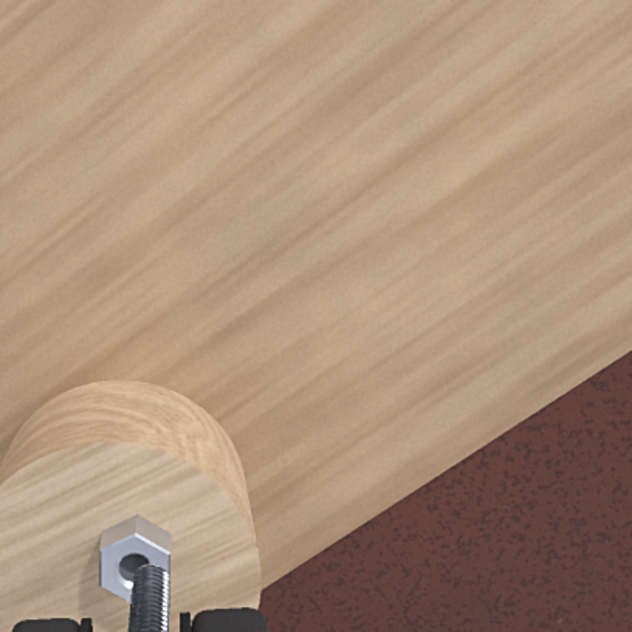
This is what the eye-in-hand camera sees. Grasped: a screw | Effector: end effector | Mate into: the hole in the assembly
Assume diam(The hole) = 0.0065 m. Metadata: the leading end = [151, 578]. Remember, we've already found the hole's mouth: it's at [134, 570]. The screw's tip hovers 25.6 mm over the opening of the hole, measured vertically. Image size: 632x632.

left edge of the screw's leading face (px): [133, 577]
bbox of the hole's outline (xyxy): [118, 555, 151, 585]
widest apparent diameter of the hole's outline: 33 px
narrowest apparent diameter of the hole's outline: 29 px
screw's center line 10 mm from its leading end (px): [148, 625]
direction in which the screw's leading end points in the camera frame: [0.05, -0.27, 0.96]
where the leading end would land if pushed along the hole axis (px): [155, 494]
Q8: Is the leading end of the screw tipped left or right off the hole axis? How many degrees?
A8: 0°
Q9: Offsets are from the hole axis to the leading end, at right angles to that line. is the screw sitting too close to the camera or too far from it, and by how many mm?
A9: too close to the camera, 16.8 mm
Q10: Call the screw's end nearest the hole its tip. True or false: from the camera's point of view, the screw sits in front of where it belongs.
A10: True
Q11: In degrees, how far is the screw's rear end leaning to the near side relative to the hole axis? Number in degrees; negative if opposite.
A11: -3
